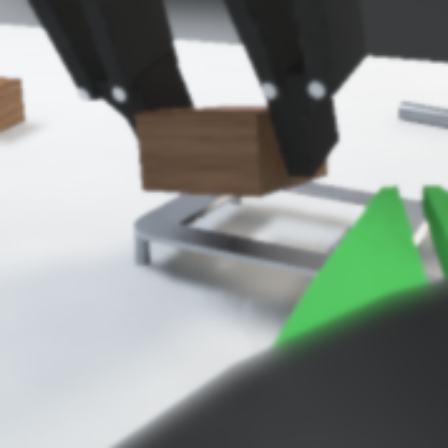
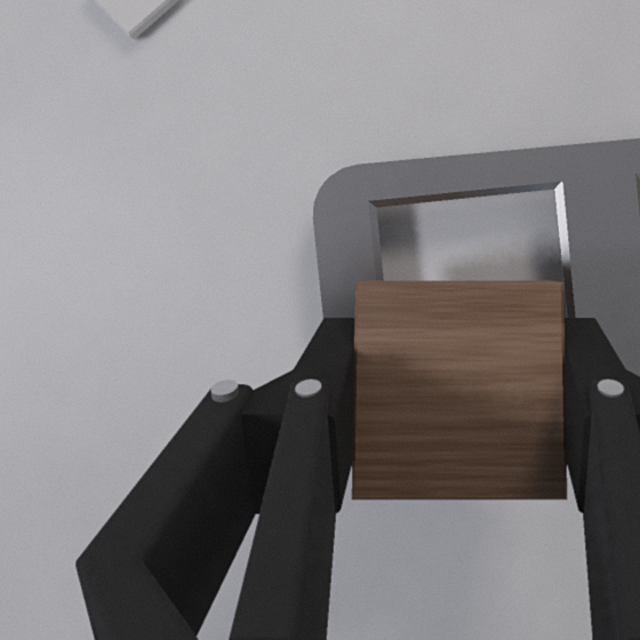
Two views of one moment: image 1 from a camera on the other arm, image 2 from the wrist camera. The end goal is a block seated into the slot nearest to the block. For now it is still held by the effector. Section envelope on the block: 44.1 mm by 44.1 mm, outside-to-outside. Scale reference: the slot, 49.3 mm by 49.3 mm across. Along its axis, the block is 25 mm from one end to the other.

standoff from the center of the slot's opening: 14.1 mm
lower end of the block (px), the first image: (239, 183)
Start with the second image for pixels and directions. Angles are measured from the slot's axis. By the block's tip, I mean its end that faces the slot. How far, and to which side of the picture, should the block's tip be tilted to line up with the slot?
9° to the left
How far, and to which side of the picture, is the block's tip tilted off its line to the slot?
9° to the right
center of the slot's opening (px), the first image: (284, 211)
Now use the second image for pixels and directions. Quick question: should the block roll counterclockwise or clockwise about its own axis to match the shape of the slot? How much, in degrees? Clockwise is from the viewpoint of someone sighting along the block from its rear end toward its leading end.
counterclockwise, 6°
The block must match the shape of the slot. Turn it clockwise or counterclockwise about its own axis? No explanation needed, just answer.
counterclockwise
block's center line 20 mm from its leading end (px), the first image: (236, 123)
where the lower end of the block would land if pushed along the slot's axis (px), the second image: (451, 356)
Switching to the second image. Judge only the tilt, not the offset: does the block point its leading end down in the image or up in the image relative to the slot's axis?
down
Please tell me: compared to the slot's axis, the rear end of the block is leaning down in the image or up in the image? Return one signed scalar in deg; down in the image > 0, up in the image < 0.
-6
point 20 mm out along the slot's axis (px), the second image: (493, 300)
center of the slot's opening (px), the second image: (477, 289)
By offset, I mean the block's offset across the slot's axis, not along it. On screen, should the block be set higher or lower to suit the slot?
higher
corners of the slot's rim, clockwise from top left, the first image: (186, 222), (253, 181), (370, 202), (324, 250)
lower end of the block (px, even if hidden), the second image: (459, 370)
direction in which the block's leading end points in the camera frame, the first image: [0.03, 0.99, 0.16]
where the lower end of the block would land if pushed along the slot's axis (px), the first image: (239, 223)
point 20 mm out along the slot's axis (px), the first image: (286, 157)
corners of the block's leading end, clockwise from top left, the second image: (374, 283), (544, 283), (547, 460), (371, 460)
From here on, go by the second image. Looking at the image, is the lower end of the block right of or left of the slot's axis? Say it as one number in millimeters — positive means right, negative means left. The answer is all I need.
-7.1
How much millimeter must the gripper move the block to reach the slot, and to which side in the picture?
7.1 mm to the right
